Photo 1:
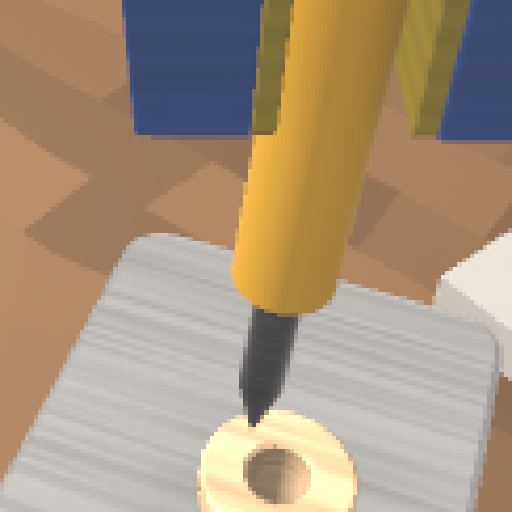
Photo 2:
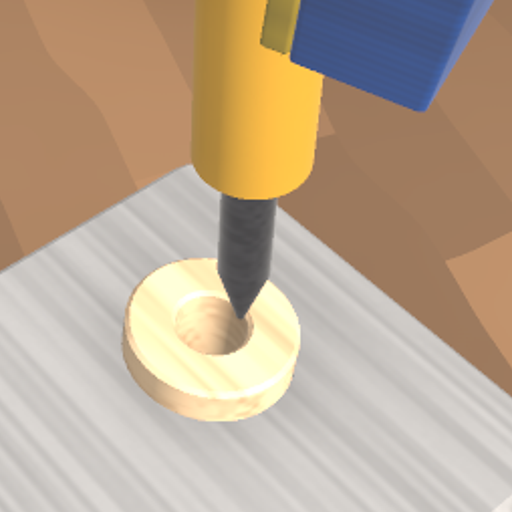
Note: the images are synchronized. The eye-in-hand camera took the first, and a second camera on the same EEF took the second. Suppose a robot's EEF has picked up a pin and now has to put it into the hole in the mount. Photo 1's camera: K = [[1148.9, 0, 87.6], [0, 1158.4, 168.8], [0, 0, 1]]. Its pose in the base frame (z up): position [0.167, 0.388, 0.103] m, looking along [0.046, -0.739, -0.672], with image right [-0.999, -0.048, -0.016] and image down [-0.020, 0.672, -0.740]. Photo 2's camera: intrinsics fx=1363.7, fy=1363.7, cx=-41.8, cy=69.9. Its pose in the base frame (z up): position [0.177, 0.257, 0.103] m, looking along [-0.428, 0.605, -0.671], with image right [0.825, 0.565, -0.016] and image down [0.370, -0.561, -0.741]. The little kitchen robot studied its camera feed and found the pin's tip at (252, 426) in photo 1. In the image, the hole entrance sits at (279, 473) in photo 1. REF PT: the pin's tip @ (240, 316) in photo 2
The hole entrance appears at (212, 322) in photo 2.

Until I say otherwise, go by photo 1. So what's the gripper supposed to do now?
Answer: Swing the pin's upper end 3° to the left and 4° nearer to the camera, pivoting on its tip. Move the pin 3.1 mm to the right and 1.2 mm nearer to the camera. Then push it straight in.

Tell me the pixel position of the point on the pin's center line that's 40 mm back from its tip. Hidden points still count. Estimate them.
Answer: (329, 61)

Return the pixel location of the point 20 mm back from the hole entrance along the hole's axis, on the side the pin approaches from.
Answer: (302, 334)

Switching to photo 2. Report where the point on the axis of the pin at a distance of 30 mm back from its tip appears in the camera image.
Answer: (259, 39)

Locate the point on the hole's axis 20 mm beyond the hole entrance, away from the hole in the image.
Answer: (241, 156)

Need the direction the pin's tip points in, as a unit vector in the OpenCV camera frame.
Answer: [0.10, 0.73, 0.68]

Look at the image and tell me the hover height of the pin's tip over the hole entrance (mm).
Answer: 4.7 mm

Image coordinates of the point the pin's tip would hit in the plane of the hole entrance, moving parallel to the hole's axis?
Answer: (233, 351)

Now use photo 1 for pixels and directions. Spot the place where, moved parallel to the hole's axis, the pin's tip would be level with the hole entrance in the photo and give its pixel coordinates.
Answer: (248, 455)

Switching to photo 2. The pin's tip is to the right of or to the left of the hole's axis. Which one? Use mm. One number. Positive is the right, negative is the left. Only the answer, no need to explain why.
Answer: 2.1

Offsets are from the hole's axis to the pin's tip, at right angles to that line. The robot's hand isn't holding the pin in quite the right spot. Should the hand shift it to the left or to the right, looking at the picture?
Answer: It should shift it to the left.
